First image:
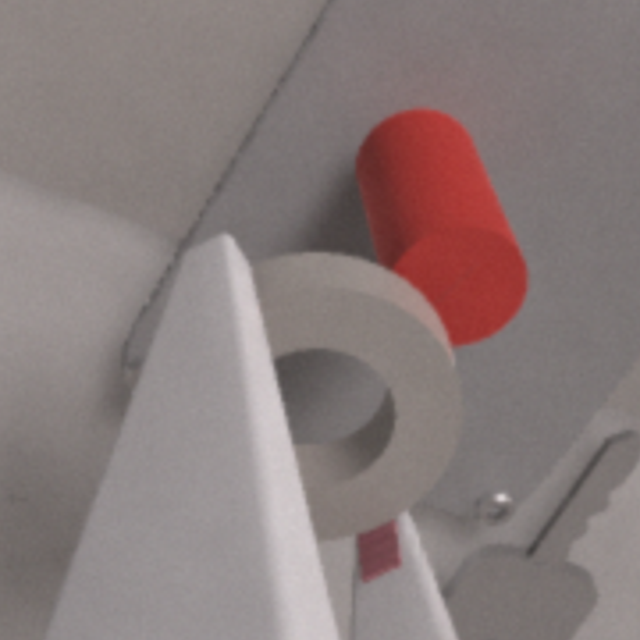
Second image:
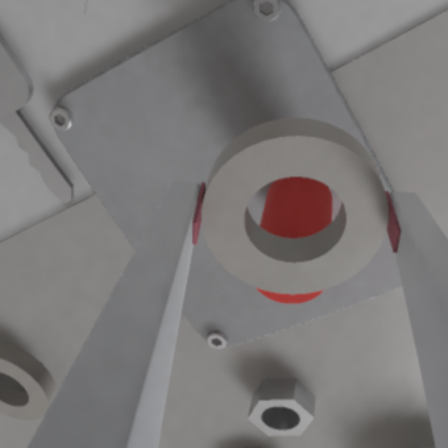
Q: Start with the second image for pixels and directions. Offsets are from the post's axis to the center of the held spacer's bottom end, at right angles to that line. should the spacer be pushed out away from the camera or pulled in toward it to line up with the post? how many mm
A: pushed out away from the camera, 21.3 mm

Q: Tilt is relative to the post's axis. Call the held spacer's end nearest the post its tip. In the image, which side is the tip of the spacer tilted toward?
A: Left

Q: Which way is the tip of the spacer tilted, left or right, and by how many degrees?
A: Left, 6 degrees
